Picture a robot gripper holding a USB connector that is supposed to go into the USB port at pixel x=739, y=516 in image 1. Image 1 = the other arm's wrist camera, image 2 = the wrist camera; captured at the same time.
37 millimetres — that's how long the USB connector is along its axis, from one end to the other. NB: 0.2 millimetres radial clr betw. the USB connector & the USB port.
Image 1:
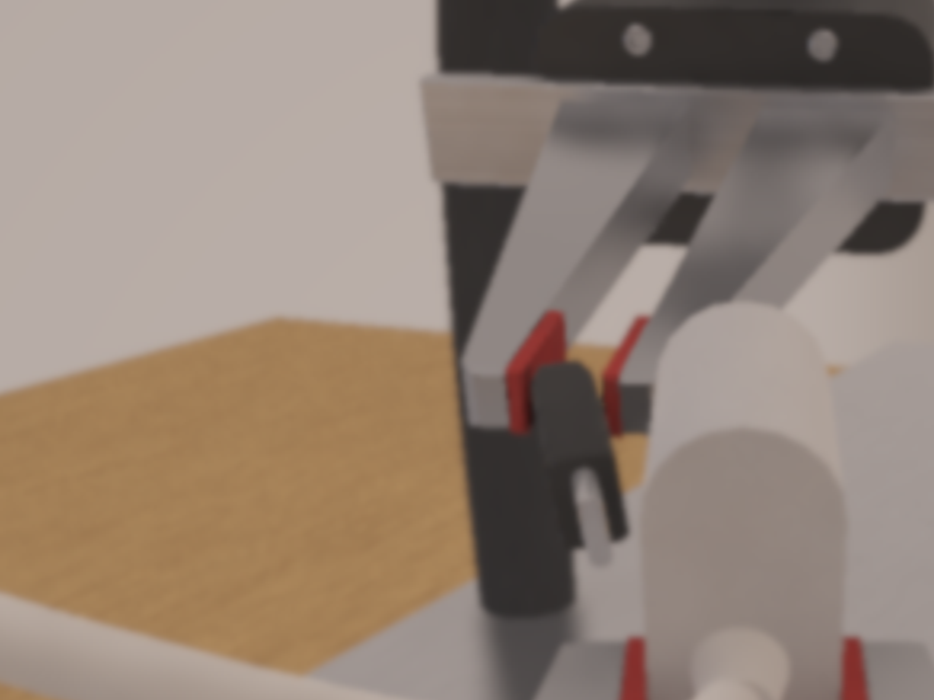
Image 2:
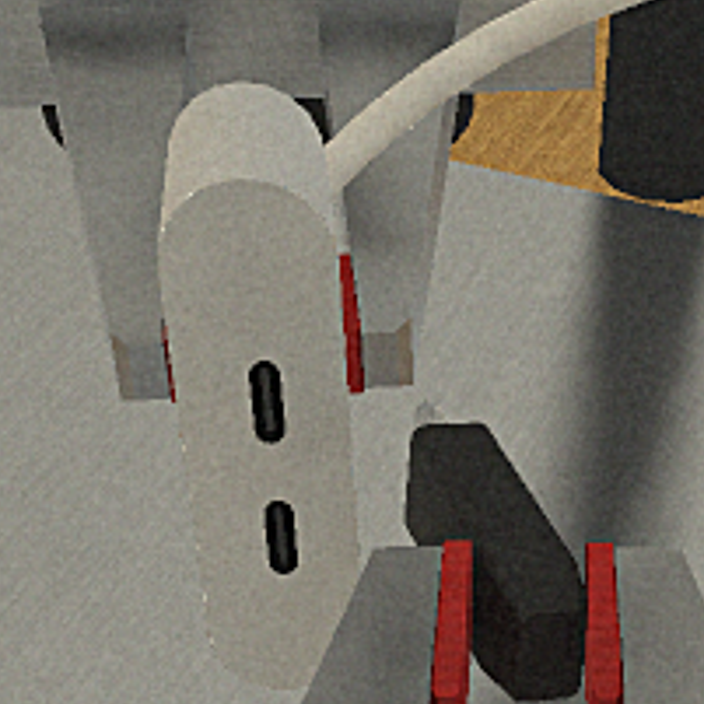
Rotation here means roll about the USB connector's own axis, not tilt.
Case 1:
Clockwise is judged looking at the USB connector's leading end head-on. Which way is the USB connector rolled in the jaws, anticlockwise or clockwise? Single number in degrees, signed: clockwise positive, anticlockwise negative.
-7
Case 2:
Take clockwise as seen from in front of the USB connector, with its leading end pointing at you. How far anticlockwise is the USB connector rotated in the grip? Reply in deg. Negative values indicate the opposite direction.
7
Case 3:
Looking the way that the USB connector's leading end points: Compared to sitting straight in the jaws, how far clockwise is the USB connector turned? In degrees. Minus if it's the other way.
7
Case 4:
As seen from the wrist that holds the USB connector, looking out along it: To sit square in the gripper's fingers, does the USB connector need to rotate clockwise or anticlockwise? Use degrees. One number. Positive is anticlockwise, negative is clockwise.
7
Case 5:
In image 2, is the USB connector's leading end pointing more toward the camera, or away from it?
away
